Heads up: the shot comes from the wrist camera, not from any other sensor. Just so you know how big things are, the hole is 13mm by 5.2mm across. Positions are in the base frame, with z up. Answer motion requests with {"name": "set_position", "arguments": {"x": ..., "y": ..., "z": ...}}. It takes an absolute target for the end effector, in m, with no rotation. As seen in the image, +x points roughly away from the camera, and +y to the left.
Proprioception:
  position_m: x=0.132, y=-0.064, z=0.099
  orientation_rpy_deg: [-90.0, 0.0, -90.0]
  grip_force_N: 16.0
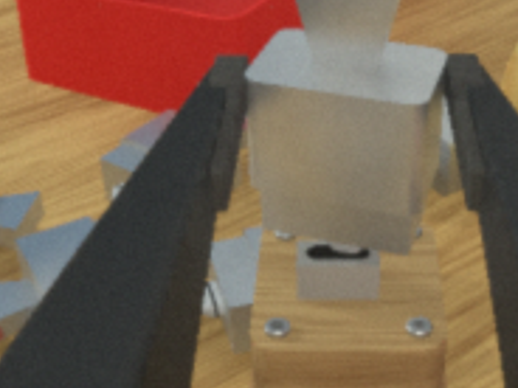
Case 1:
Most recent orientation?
[-90.0, 0.0, -90.0]
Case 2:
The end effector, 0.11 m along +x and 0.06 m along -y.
{"name": "set_position", "arguments": {"x": 0.242, "y": -0.124, "z": 0.099}}
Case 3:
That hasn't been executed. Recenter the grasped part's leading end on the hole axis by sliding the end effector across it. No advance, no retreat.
{"name": "set_position", "arguments": {"x": 0.132, "y": -0.063, "z": 0.099}}
